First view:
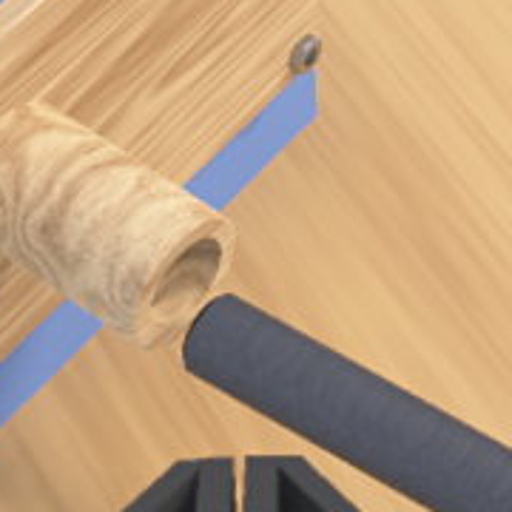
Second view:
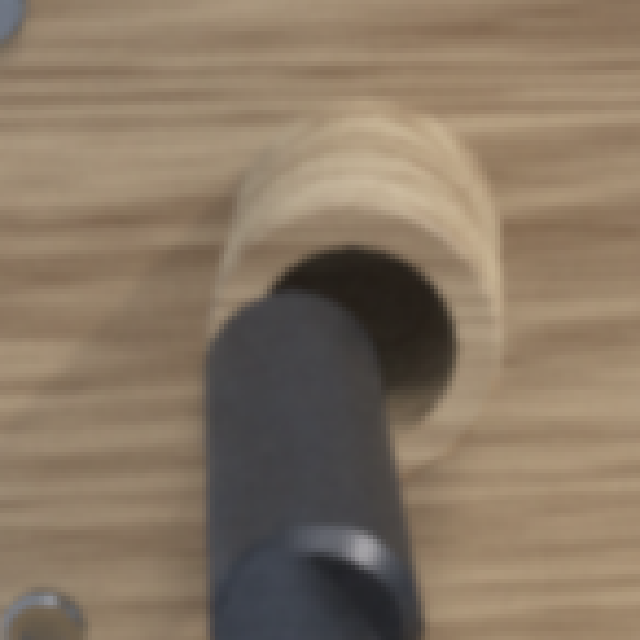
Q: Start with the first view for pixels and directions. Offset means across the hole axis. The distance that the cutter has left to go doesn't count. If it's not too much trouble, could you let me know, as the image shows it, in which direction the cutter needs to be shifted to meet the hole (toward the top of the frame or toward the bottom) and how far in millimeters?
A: Toward the top of the frame, 3.7 mm
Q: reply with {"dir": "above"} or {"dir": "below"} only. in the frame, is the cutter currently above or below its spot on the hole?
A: {"dir": "below"}
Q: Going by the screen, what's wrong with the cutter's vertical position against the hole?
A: It's low
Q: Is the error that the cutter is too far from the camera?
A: No
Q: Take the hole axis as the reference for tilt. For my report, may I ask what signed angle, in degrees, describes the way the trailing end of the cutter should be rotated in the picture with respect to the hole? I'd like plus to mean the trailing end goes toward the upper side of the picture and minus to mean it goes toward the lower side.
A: -4°
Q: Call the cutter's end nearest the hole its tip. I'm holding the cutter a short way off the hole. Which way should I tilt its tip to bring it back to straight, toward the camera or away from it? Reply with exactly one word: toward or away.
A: away
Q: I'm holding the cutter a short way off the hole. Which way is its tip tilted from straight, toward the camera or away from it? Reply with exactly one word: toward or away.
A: toward
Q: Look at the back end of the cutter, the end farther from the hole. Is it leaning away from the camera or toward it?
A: Away
